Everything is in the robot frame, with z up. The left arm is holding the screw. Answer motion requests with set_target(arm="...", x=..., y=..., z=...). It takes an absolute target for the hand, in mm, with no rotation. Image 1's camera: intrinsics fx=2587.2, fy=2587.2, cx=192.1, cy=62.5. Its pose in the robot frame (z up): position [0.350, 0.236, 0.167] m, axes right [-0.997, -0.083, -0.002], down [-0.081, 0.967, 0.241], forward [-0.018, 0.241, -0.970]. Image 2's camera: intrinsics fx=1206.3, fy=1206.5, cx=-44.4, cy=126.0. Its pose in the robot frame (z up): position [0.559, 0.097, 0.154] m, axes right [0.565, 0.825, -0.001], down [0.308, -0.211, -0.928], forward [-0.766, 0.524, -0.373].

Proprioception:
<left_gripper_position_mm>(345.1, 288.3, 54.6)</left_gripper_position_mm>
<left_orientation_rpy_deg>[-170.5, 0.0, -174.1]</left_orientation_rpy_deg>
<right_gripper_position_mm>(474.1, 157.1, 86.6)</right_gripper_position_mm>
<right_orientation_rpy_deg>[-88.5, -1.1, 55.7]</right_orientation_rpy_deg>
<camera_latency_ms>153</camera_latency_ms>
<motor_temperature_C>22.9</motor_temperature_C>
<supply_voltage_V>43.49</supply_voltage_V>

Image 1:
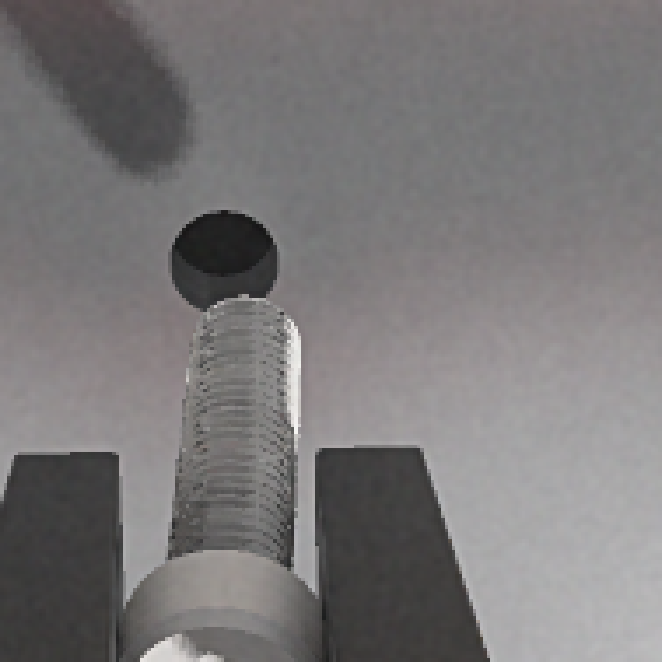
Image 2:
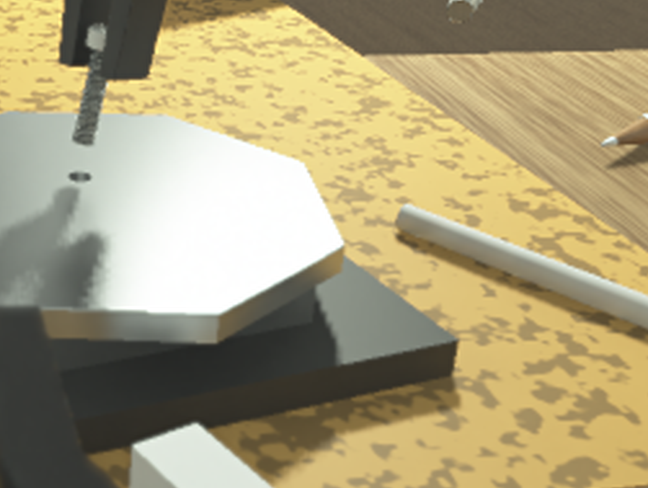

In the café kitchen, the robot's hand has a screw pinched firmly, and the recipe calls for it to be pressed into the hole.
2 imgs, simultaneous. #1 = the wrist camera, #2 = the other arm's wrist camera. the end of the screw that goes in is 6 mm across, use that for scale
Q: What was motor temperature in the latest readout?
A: 22.9 C
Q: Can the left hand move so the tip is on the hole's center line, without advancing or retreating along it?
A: set_target(arm="left", x=346.3, y=286.8, z=54.6)
